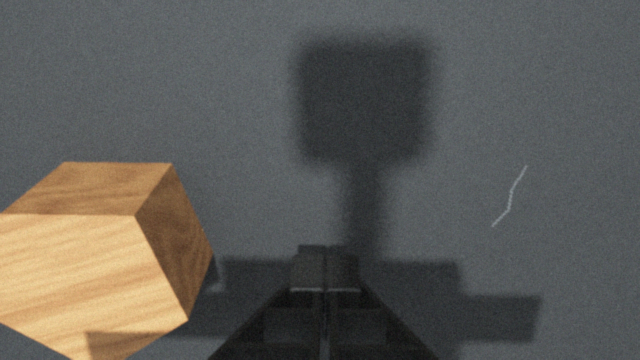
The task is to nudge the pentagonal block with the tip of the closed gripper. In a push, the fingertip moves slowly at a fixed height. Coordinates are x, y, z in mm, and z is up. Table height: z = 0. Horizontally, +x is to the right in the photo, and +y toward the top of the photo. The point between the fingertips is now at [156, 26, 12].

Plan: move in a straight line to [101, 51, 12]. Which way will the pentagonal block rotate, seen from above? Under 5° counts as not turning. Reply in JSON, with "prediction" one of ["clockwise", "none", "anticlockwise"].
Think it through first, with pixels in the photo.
The push goes from [325, 279] to [134, 206].
In the photo, it goes mostly left.
The center of mass is at [108, 256]. Projected to the push's height, it's at [115, 246].
The push's line passes above the center of mass.
Pushing left, above the center of mass, turns it counterclockwise.
Answer: {"prediction": "anticlockwise"}

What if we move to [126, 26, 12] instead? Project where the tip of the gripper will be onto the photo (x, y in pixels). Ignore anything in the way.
[226, 278]
